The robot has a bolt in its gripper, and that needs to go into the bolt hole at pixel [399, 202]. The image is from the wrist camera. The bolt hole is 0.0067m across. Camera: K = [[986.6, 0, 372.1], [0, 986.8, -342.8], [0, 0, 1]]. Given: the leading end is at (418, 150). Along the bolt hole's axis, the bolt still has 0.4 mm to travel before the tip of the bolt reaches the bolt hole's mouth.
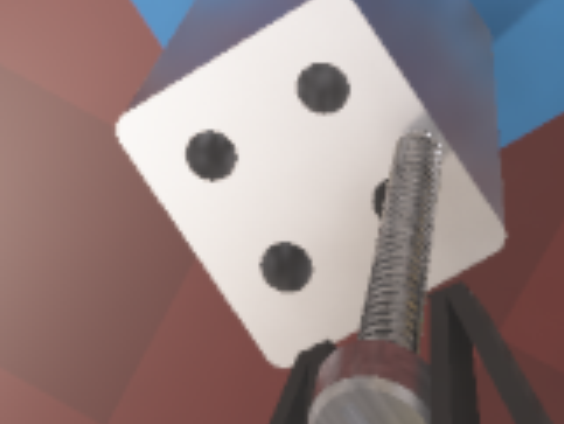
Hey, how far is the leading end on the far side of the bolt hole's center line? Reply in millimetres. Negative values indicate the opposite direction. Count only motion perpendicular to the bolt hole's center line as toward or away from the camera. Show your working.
Leading end at (418, 150), bolt hole at (399, 202)
Gap along the axis ≈ 0.4 mm
Pushed straight in, it lands at (419, 148)
Its miss has a component of 55.5 px closer to the camera
Scale that way ≈ 7.78 px/mm
Offset = 55.5 / 7.78 = 7.1 mm
Answer: -7.1
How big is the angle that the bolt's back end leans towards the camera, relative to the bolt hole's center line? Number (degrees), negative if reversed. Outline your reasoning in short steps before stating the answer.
If it were straight, the bolt would be seen about 31° from end-on
It's seen about 36° from end-on
Its back end leans 36 - 31 = 5° farther from the camera, so its leading end points closer to the camera
Answer: -5
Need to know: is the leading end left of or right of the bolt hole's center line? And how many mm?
right, 1.8 mm
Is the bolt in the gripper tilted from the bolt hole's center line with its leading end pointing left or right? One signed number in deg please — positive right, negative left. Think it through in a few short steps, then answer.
Leading end at (418, 150)
30 mm back along its center line: (385, 360)
If it were straight, that would be at (405, 341)
The difference has a component of 17.8 px left
At about 11.0 px/mm, that's 17.8 / 11.0 = 1.6 mm
Its back end leans asin(1.6 / 30) = 3° that way, so its leading end points right
Answer: 3
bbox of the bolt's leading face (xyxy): [395, 129, 442, 172]
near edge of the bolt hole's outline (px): (401, 176)
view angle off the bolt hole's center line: 34 degrees
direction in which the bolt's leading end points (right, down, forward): [0.15, -0.15, 0.98]
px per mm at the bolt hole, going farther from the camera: 7.7
